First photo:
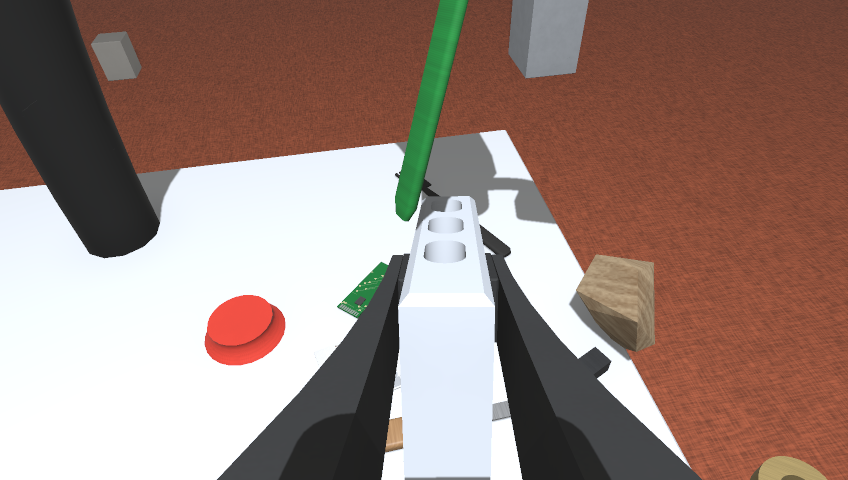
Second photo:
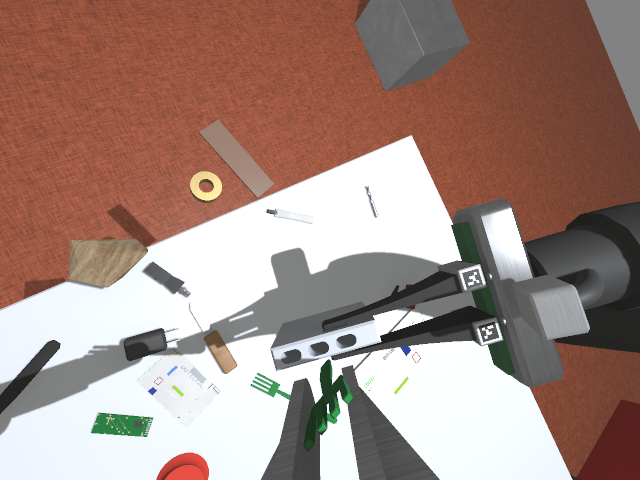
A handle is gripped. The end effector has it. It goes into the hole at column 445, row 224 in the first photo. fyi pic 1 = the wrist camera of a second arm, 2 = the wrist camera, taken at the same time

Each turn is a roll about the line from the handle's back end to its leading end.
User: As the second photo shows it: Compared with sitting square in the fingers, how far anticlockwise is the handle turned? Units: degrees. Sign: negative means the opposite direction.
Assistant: 32
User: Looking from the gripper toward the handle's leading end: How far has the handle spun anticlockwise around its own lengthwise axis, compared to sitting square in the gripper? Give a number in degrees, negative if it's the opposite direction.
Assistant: 32
